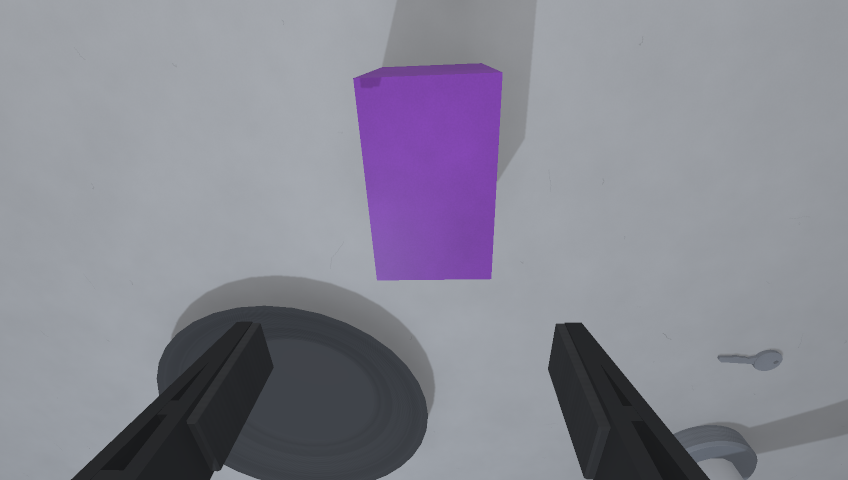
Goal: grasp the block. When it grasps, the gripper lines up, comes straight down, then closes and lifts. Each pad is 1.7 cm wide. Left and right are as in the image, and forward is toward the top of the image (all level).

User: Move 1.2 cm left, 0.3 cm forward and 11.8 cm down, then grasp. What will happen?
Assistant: A finger hits the block on the way in.
